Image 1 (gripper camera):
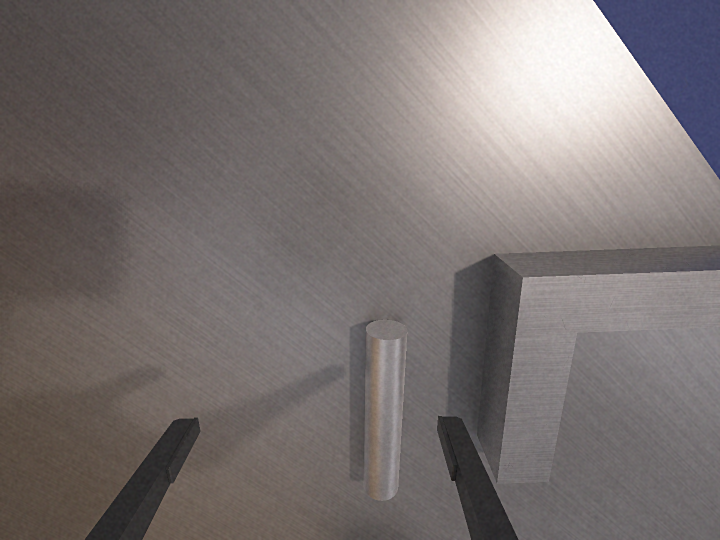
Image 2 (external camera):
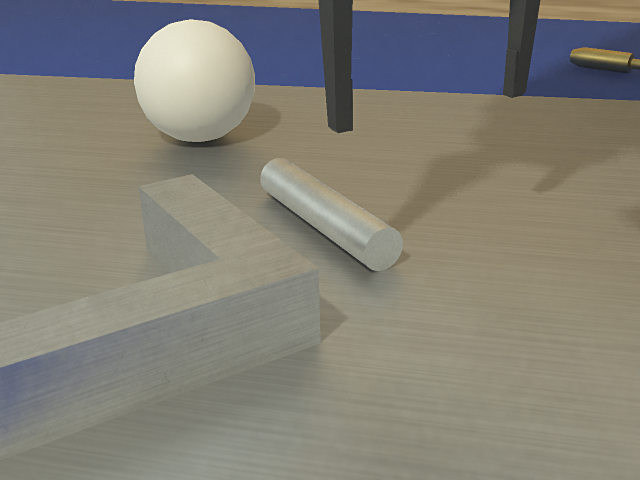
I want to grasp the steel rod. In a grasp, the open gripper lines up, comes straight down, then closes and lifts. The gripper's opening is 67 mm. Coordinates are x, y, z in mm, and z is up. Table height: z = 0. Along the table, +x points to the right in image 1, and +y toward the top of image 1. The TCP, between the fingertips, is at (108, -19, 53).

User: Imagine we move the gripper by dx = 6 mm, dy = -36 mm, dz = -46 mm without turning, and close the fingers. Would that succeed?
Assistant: Yes.

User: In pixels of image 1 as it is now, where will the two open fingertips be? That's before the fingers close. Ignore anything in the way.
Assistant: (268, 412) and (422, 411)

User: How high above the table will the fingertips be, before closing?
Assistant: 6 mm
